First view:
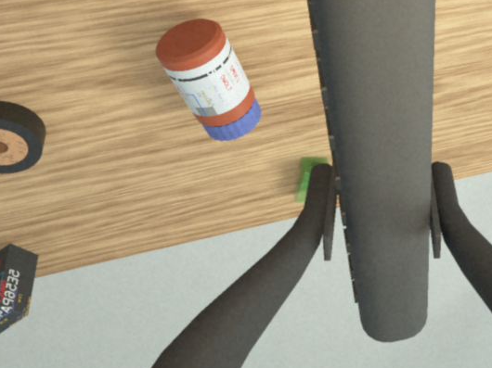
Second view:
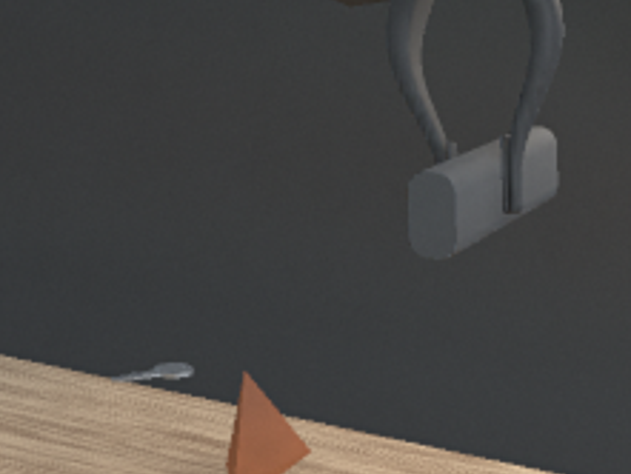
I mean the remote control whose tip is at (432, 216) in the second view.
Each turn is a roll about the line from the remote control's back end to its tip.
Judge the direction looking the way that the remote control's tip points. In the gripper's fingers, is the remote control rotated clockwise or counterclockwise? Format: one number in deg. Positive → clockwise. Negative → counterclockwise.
-9
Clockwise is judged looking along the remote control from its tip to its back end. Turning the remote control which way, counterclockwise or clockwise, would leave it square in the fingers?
Counterclockwise
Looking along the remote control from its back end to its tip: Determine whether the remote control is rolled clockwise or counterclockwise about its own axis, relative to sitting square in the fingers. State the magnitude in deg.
9° counterclockwise
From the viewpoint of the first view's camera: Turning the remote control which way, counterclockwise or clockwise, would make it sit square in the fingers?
Clockwise
